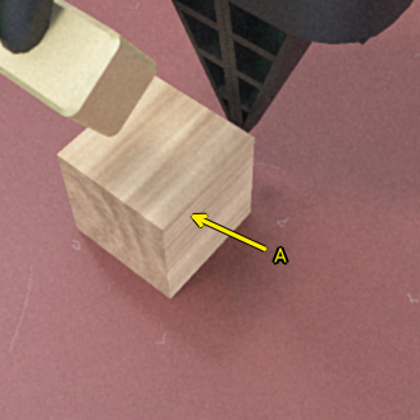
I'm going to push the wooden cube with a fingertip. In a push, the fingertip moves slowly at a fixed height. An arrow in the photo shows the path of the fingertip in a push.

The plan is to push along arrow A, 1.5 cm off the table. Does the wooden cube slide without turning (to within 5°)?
Yes.
